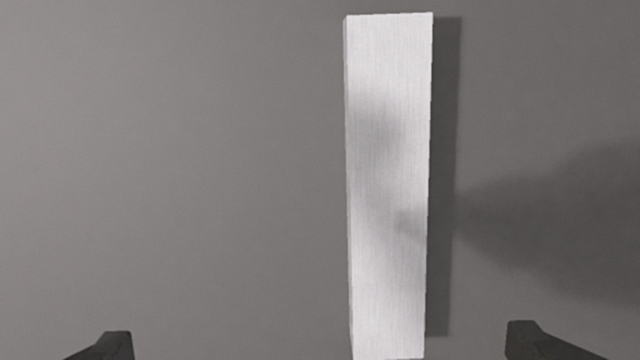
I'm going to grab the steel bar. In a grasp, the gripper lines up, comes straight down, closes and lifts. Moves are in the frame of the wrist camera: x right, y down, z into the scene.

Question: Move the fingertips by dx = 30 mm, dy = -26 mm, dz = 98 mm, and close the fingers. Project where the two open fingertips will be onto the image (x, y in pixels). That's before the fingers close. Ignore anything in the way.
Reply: [307, 194] and [479, 190]

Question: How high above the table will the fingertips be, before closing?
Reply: 11 mm

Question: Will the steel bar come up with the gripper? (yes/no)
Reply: yes

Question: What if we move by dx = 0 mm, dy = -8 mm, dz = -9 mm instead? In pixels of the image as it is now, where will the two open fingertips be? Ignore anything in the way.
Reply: [111, 321] and [527, 310]
